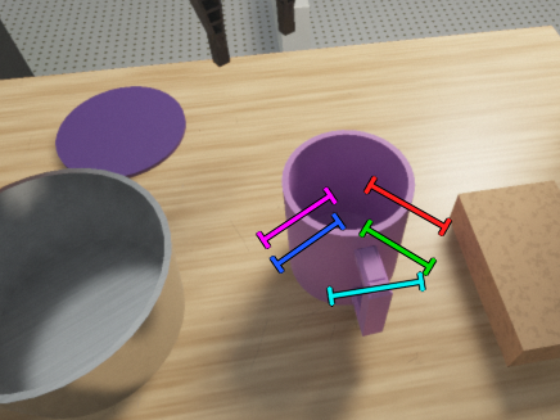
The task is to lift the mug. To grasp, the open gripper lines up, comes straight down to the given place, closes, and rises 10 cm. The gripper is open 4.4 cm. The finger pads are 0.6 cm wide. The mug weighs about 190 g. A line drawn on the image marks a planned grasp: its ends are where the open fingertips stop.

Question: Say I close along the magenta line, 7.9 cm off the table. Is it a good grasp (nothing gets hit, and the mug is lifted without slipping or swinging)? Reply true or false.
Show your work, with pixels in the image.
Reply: Open fingertips: (263, 239) and (330, 195)
Way in: clear.
The fingers overlap it by 0.6 cm from their tips.
Width at the pads: 0.3 cm
Once gripped, the pads press on it head-on.
Weight: about 190 g
Center of mass: (347, 234), 3.3 cm horizontally from the middle of where it's gripped
The pads can hold that.
Answer: true
